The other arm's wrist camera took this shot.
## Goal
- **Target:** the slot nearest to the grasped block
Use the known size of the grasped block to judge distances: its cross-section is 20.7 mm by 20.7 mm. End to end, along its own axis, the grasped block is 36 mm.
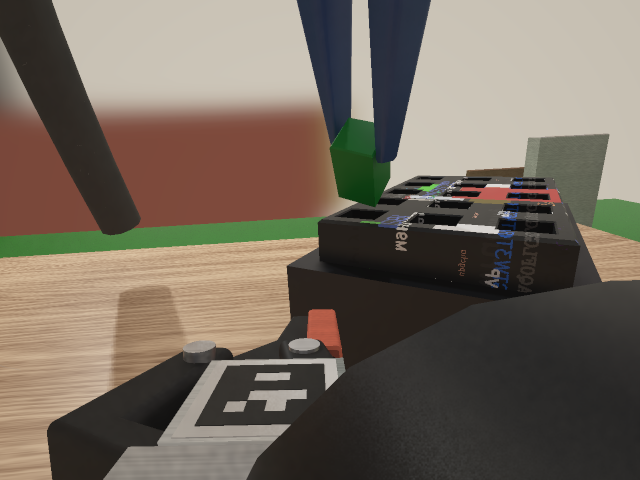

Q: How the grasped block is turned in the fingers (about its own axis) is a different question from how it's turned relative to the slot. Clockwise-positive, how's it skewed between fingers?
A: -18°
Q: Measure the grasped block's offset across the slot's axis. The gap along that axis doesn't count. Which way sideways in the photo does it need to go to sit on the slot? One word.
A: left
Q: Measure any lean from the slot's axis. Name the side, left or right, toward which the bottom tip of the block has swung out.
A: right
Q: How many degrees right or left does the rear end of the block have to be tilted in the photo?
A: 3° right.
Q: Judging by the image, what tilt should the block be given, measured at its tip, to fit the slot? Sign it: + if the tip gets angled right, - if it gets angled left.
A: -3°
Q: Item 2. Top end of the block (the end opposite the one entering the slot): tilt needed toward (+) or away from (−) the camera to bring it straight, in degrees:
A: -41°
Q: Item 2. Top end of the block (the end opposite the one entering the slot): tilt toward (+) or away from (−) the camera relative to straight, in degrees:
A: 41°
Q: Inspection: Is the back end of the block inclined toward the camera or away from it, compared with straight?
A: The back end is inclined 41° toward the camera.
